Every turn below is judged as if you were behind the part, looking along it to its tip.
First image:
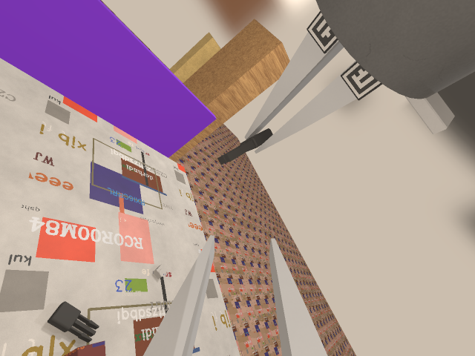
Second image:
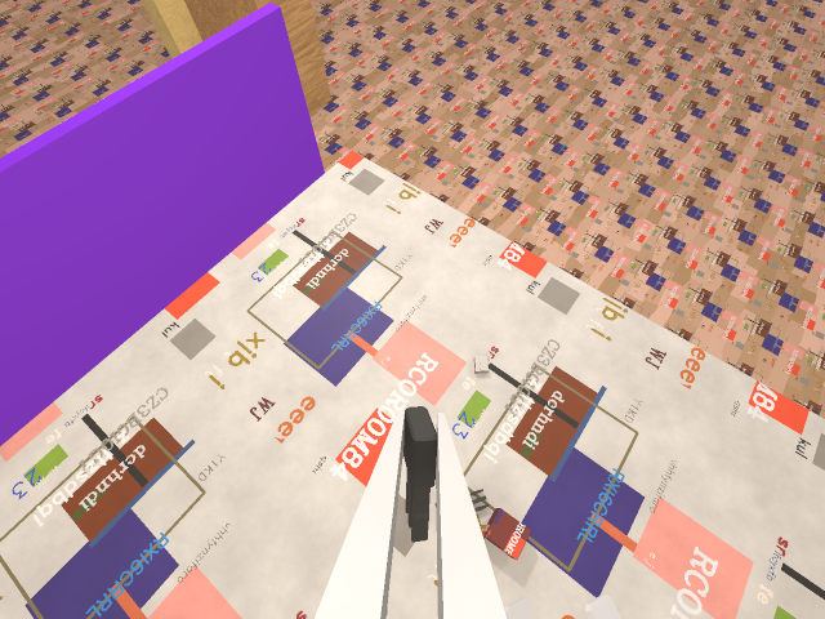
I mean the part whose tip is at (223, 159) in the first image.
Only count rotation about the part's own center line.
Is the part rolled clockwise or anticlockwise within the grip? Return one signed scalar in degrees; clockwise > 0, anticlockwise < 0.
-13
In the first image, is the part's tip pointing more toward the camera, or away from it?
toward
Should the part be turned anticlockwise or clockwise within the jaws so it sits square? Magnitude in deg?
13° clockwise
